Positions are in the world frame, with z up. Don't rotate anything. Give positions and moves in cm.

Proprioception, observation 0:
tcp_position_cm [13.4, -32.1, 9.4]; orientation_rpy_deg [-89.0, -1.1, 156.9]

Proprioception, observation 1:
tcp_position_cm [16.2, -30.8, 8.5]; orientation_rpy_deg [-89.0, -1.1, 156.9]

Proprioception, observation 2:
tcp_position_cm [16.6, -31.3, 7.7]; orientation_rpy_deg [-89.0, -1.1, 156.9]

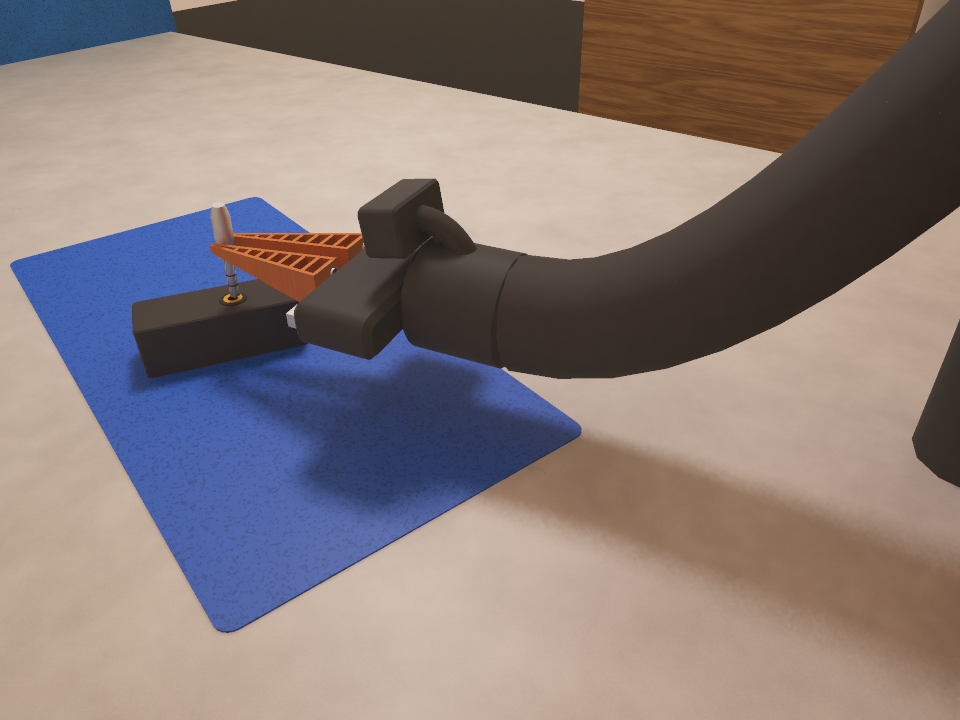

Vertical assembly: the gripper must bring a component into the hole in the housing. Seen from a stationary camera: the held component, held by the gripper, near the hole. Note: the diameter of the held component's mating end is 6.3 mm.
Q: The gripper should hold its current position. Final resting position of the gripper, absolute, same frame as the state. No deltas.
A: [16.6, -31.3, 7.7]
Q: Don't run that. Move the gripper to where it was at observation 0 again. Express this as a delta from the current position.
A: [-3.2, -0.8, 1.7]
